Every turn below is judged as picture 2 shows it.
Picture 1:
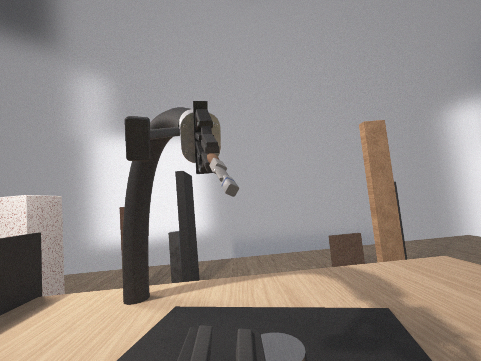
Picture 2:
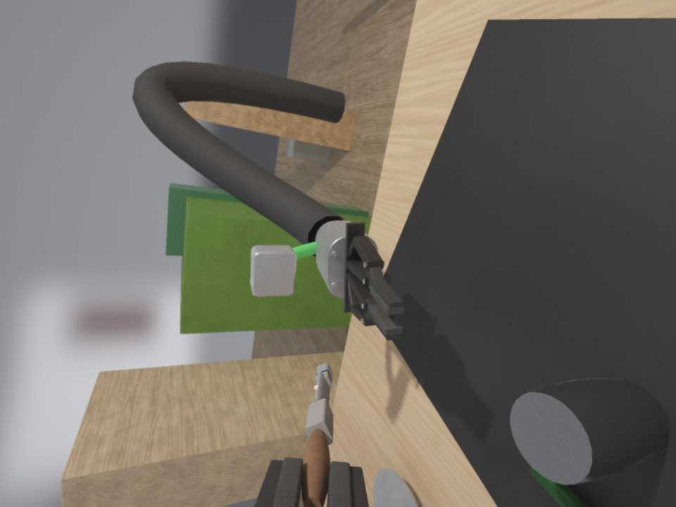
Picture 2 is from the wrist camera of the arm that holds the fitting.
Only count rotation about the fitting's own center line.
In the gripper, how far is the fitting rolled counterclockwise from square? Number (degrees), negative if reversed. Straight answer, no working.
29
